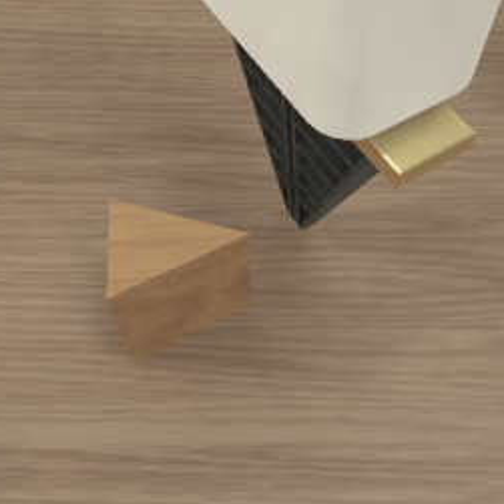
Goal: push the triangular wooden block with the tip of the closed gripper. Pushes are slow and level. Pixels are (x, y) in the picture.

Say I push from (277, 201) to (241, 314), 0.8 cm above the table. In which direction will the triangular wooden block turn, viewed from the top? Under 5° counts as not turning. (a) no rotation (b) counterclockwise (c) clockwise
c

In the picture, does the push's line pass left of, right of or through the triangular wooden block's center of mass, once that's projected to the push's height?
Right of it

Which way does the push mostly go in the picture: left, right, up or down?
down
